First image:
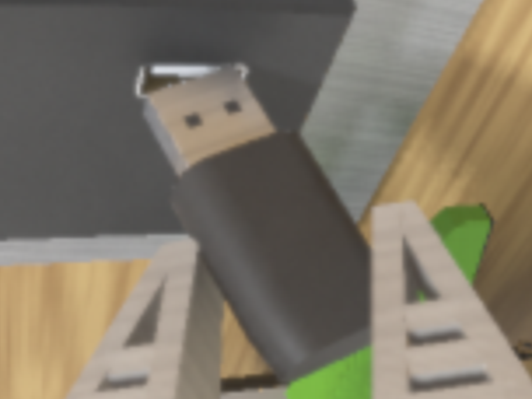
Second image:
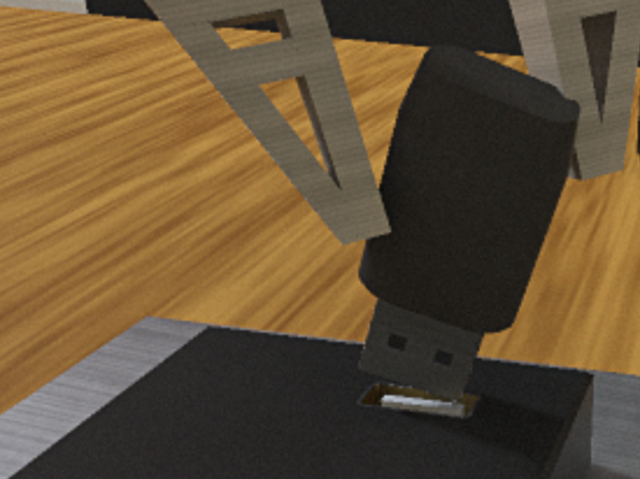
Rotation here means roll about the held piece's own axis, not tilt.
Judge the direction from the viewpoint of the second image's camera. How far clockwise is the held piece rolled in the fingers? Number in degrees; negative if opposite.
31
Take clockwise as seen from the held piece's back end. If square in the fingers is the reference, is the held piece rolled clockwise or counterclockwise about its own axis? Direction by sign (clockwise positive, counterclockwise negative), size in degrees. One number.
31
